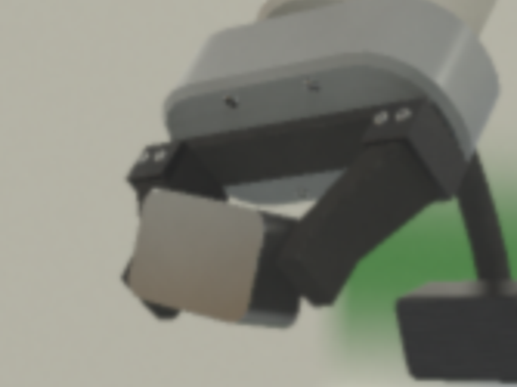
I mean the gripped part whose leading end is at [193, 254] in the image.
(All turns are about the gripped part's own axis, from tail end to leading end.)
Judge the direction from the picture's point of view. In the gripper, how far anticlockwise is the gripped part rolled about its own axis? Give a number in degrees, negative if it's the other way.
-14.7
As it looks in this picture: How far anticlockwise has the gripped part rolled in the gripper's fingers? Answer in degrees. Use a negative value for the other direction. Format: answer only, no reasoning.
-14.7
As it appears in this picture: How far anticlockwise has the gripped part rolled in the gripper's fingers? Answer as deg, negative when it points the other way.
-14.7
